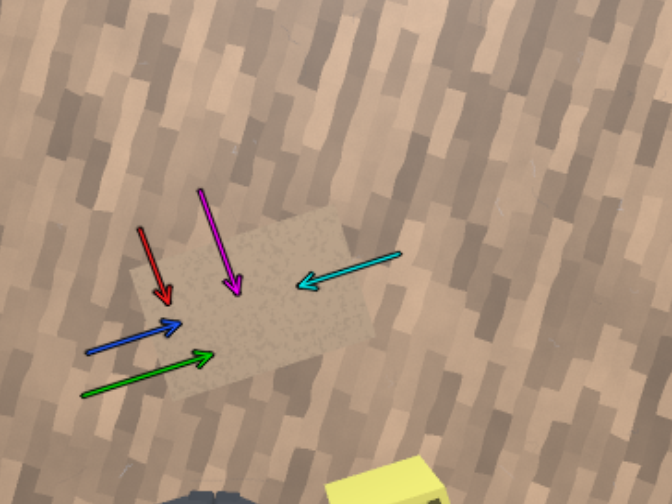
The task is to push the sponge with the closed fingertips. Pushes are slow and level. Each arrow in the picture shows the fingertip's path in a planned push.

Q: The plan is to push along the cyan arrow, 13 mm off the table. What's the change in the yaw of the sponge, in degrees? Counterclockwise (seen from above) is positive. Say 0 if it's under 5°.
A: 0
